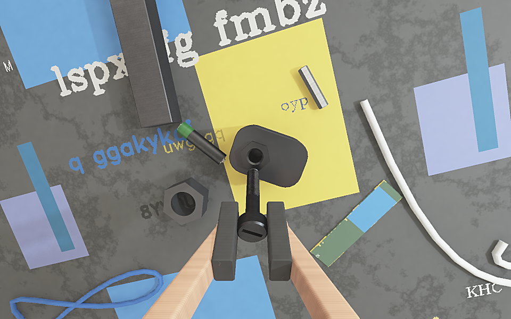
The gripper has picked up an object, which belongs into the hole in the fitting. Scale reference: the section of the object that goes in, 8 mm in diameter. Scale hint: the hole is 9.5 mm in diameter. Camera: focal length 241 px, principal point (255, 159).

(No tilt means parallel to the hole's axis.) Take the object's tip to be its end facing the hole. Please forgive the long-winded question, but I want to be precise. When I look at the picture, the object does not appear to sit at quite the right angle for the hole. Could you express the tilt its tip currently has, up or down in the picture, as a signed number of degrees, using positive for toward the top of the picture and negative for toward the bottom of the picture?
+23°
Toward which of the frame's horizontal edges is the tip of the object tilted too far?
Toward the top edge
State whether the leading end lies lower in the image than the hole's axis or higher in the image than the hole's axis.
Lower
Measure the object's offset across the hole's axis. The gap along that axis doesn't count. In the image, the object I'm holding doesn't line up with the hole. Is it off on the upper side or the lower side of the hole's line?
lower
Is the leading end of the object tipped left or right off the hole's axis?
Left
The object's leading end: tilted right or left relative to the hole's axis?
Left
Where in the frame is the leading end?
(253, 173)
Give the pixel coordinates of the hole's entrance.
(255, 156)
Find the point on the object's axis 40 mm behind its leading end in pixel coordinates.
(252, 218)
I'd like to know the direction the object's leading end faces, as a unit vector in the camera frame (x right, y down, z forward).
[0.00, -0.54, 0.84]
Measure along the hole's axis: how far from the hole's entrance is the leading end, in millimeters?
Unclear from nearly end-on: roughly 7 to 25 mm. A look from the side would settle it.
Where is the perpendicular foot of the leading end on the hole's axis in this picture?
(253, 159)
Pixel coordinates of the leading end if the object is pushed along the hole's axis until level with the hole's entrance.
(254, 169)
